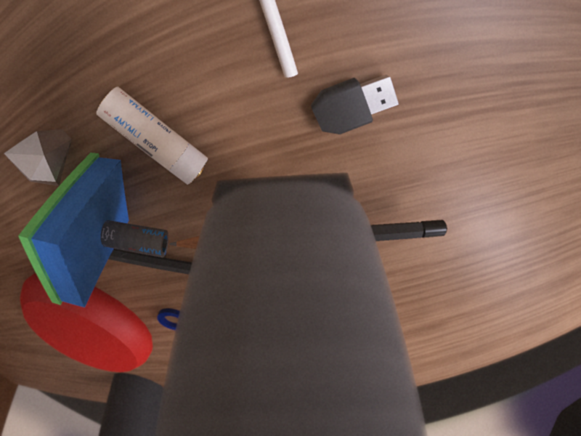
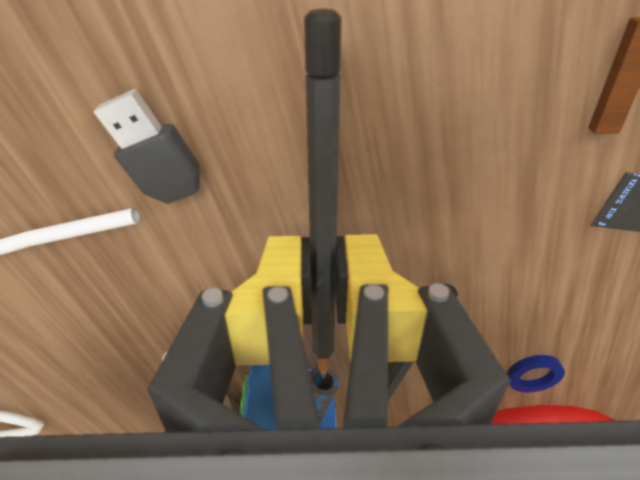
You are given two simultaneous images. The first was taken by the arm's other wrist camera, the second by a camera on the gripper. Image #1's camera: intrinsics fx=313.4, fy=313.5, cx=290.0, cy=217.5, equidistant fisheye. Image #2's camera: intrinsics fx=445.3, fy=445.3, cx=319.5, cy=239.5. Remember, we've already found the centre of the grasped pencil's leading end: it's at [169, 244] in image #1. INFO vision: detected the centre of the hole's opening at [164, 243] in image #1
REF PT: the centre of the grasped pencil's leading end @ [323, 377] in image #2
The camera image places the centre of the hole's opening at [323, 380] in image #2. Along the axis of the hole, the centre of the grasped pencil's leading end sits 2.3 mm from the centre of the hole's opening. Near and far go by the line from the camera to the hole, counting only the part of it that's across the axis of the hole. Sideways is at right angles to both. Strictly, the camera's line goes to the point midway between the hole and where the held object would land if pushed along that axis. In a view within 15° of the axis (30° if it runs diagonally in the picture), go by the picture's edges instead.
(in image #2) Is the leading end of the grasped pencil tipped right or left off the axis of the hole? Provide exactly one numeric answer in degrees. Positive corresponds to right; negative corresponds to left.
14
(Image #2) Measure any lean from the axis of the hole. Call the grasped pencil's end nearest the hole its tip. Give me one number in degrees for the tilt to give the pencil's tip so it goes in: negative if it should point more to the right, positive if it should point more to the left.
+14°
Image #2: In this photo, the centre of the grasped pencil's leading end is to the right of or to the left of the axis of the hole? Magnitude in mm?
left, 0.4 mm
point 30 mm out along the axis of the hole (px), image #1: [231, 254]
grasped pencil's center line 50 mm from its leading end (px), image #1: [284, 238]
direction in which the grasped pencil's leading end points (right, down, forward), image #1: [-1.00, 0.06, 0.02]
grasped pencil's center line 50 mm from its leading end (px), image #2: [323, 277]
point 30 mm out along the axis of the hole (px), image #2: [346, 328]
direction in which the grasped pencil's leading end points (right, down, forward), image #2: [0.01, 0.78, 0.63]
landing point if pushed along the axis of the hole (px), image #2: [321, 381]
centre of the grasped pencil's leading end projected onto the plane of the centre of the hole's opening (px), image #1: [164, 243]
